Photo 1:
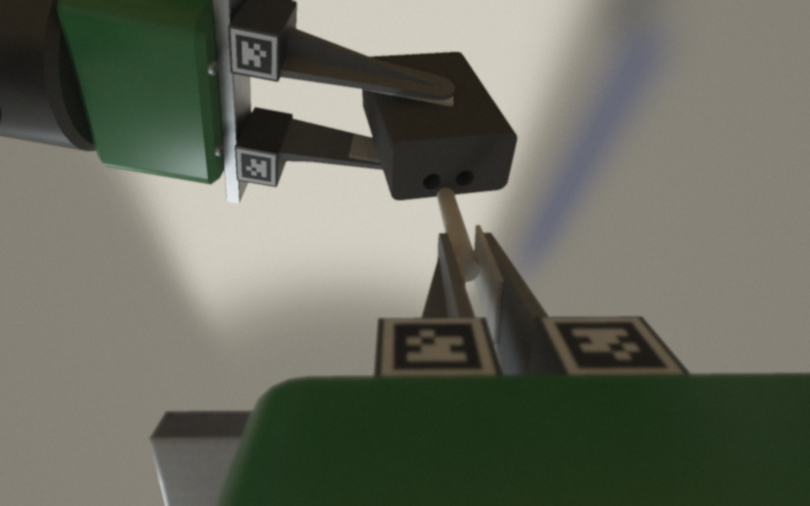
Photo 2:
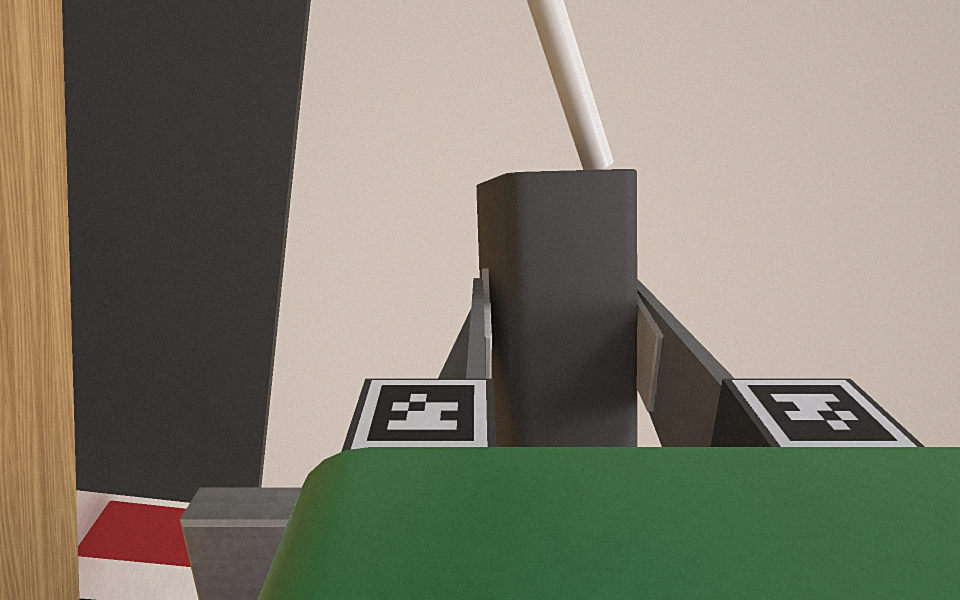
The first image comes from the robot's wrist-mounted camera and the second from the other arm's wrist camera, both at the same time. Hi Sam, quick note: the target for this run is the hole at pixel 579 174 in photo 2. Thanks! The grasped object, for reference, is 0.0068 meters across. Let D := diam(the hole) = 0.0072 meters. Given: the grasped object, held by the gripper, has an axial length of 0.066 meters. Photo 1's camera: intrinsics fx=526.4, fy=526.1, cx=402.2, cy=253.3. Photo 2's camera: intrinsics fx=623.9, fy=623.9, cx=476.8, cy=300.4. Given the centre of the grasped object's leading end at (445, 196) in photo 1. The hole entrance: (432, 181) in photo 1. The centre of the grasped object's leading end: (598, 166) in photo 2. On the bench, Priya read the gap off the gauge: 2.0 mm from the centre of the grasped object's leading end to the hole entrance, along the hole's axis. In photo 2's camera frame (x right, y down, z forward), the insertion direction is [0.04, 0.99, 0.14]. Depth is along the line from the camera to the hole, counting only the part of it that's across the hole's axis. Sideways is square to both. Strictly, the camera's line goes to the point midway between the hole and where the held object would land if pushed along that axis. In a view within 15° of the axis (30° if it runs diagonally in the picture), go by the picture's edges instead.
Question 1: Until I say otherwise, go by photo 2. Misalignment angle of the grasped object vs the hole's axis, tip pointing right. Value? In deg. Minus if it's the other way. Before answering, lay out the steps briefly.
Tip at (598, 166)
30 mm back along its center line: (554, 29)
If it were straight, that would be at (597, 24)
The difference has a component of 42.2 px left
At about 4.86 px/mm, that's 42.2 / 4.86 = 8.7 mm
Its tail end leans asin(8.7 / 30) = 17° that way, so its tip points right
So: 17
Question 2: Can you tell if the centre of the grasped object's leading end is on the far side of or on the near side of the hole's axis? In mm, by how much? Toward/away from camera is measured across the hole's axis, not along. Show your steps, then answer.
Photo 2: tip at (598, 166), hole at (579, 174)
Photo 1: tip at (445, 196), hole at (432, 181)
Let g be the gap along the axis, d the offset away from photo 2's camera, and s the offset to the right in photo 2
s ≈ 4.1 mm
In photo 2 it looks 1.7 mm out along the axis: 1.0 g - 0.06 d = 1.7
In photo 1 it looks 2.6 mm across the axis (right is positive): 0.76 d - 0.65 s = 2.6
Solving: g = 2.1 mm, d = 6.9 mm
So: far side, 6.9 mm
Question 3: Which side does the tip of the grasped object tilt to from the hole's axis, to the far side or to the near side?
far side
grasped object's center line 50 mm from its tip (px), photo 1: (460, 246)
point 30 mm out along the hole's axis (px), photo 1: (454, 236)
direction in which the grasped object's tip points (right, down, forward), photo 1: [-0.01, -0.39, 0.92]
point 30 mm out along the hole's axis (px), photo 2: (577, 26)
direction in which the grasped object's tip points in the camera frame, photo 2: [0.37, 0.85, 0.37]
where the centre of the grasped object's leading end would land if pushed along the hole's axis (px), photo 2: (598, 175)
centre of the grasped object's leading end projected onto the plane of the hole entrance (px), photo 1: (444, 193)
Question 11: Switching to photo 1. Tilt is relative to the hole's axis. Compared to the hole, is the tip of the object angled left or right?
Right.
